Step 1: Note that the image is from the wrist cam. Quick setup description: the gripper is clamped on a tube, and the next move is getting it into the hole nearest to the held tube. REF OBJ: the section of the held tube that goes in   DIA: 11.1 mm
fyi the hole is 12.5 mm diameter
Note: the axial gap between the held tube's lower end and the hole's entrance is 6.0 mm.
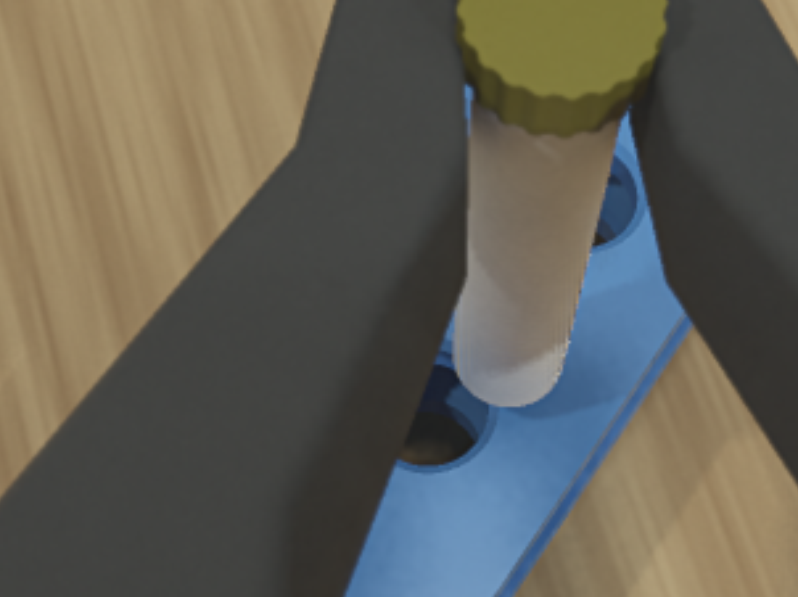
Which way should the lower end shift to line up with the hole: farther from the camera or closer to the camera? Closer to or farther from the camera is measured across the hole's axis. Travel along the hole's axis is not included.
Closer
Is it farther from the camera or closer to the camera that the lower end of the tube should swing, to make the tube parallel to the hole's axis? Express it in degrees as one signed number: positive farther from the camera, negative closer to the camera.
0
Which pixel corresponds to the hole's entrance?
[427, 403]
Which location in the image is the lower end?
[507, 356]
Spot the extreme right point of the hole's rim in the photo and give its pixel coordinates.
[488, 410]
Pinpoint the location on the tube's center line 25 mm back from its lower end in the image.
[522, 262]
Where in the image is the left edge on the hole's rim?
[367, 397]
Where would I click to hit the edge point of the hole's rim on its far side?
[434, 346]
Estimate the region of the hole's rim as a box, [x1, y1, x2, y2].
[366, 345, 488, 463]
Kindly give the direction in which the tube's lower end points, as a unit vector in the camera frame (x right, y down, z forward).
[-0.01, 0.46, 0.89]
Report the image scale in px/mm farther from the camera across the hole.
9.5
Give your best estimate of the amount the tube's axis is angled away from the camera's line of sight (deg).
20
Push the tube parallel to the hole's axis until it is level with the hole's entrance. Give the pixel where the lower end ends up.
[504, 376]
